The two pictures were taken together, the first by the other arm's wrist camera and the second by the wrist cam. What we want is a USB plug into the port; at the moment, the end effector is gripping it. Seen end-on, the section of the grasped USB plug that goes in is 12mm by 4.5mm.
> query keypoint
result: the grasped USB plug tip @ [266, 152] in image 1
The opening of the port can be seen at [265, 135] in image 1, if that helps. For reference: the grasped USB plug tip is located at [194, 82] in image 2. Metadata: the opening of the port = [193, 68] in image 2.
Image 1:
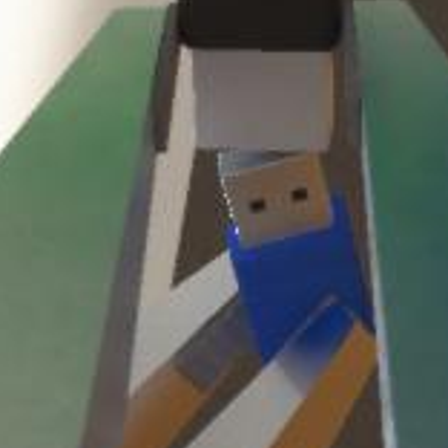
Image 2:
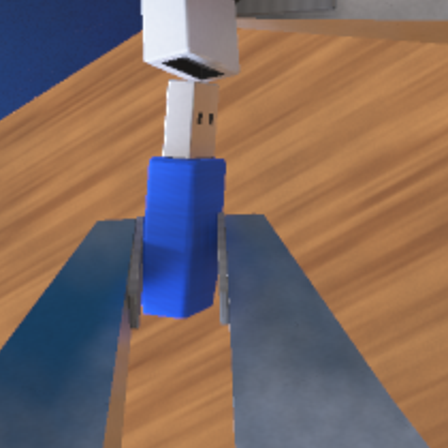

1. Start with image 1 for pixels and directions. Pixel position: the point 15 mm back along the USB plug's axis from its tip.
[292, 244]

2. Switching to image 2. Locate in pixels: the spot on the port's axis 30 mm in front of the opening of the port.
[204, 259]

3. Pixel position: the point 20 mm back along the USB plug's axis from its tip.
[185, 209]

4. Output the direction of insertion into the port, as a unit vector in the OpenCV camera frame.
[-0.07, -0.93, 0.35]

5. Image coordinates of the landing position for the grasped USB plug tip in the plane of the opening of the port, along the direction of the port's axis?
[193, 68]

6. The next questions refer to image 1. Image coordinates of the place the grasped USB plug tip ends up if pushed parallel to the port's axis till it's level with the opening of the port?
[265, 135]

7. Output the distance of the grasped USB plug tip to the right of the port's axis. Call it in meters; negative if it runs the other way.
0.0000

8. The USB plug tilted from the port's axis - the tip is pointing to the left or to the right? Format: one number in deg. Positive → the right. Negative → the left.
-11.3

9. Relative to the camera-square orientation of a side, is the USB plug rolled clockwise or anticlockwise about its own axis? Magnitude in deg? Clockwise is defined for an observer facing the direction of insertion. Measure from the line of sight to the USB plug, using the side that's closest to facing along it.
Anticlockwise, 3.3°

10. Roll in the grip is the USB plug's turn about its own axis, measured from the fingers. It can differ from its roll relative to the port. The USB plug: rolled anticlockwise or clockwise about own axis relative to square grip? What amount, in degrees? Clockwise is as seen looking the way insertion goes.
Anticlockwise, 18.6°

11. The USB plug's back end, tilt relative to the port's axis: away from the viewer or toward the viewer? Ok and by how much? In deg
Away, 13.3°

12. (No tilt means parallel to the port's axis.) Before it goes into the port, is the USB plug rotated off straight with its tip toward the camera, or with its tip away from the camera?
It's rotated with its tip toward the camera.

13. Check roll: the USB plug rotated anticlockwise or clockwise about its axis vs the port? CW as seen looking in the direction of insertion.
Clockwise
